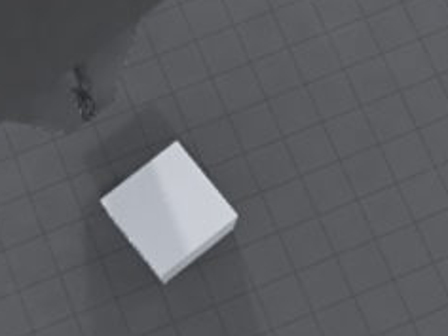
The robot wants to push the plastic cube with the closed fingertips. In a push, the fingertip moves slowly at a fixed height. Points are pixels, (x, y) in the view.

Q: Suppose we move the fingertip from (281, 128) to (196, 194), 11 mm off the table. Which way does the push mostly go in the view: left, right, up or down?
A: left

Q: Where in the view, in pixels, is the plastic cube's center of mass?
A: (169, 215)

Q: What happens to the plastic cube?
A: It slides along with almost no turn.
